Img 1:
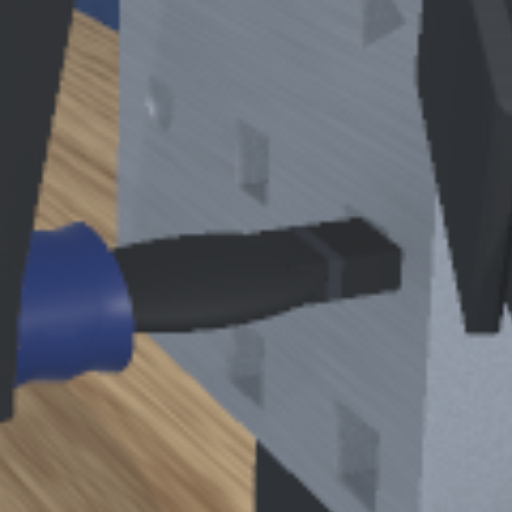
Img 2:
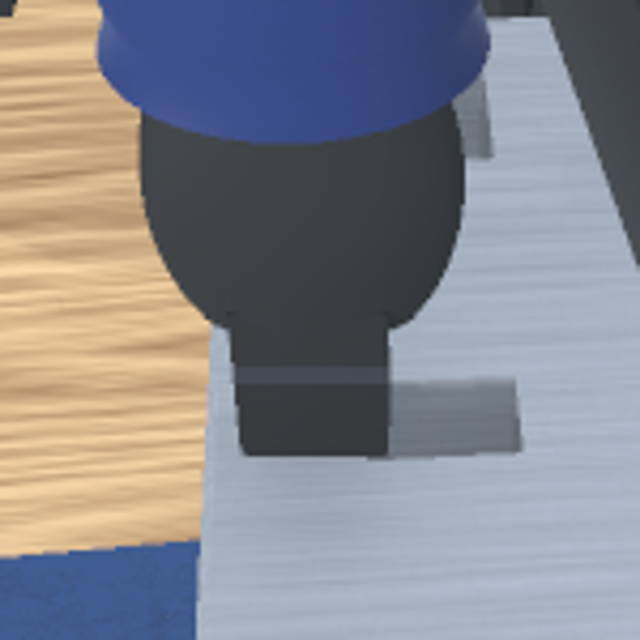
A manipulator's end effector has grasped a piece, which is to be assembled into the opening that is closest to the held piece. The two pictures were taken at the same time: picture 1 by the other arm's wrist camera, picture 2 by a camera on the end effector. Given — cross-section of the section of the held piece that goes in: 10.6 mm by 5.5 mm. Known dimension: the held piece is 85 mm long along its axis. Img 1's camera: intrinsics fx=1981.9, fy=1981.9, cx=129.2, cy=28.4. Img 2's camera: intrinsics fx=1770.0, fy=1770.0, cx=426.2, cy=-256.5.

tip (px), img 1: (381, 253)
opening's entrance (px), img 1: (364, 238)
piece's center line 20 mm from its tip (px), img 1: (237, 274)
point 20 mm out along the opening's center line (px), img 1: (225, 259)
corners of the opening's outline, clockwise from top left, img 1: (343, 201), (387, 230), (385, 277), (341, 247)
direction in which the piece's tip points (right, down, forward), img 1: [0.92, -0.09, 0.38]
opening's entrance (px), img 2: (442, 417)
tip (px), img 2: (316, 423)
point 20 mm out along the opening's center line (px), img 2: (443, 242)
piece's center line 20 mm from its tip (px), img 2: (306, 242)
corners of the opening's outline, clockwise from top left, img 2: (363, 384), (514, 376), (523, 452), (366, 461)
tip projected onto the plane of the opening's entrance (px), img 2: (318, 446)
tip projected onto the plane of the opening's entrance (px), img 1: (400, 250)

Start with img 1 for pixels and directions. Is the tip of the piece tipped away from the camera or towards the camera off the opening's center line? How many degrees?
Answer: 0°

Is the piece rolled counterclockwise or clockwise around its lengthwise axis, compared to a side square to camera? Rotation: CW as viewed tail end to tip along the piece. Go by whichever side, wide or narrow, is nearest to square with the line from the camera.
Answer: clockwise

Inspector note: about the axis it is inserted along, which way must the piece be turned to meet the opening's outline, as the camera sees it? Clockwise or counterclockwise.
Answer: counterclockwise

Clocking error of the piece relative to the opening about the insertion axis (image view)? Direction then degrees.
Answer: CW 3 deg

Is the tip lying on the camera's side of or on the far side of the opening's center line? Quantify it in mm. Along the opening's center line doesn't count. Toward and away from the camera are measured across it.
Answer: 9.2 mm to the camera's side

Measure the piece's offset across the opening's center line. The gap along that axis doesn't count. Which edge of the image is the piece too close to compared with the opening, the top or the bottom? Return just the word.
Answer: bottom

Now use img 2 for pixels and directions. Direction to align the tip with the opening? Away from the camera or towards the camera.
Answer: away

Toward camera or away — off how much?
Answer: 1.9 mm toward the camera.
